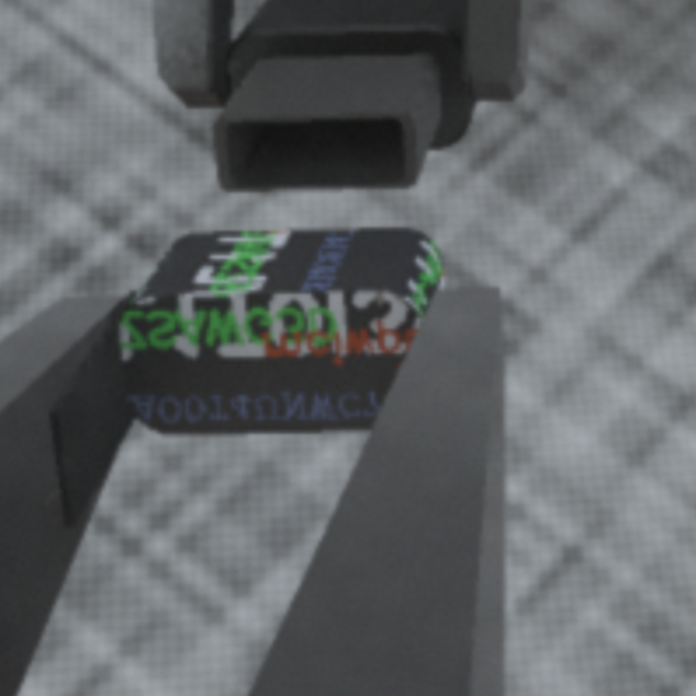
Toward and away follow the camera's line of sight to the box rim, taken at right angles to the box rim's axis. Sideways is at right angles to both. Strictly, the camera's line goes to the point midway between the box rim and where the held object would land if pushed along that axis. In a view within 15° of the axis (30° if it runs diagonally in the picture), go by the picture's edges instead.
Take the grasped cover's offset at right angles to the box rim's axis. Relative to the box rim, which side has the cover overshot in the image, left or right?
Right
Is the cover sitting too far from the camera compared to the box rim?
Yes
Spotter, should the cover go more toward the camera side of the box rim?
Yes
